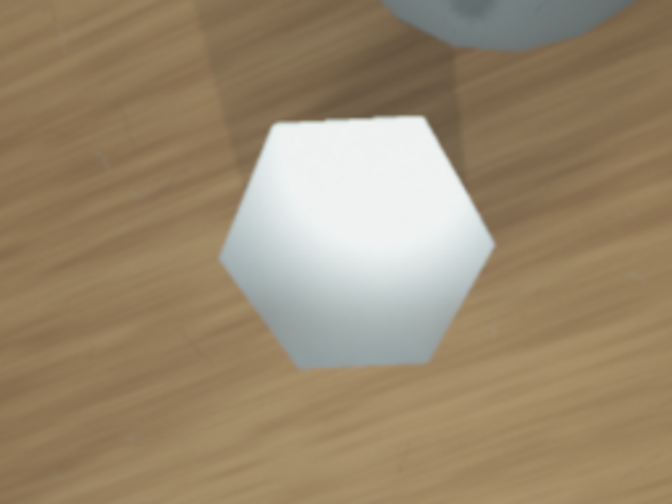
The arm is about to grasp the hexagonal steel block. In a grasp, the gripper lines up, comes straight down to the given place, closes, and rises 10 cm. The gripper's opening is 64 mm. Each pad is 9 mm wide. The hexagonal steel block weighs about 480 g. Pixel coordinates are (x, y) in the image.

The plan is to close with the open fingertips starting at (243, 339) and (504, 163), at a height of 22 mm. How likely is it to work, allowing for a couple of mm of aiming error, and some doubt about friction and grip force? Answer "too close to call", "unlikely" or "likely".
likely
